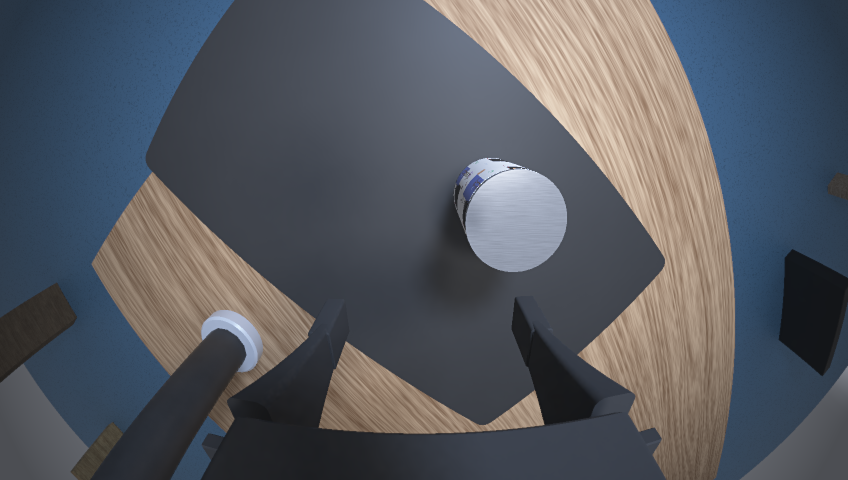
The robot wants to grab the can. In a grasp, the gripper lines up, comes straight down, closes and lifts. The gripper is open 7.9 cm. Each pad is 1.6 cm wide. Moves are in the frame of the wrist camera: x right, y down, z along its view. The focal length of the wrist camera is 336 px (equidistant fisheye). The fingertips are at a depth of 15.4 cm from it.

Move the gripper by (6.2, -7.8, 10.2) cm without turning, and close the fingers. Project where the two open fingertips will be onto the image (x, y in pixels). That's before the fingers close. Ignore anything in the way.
(456, 186) and (552, 187)

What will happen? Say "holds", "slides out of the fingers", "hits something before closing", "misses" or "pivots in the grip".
holds

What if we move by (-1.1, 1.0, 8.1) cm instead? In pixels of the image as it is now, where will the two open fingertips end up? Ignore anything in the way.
(358, 304) and (468, 303)

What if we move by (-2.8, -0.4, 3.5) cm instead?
(316, 295) and (450, 295)
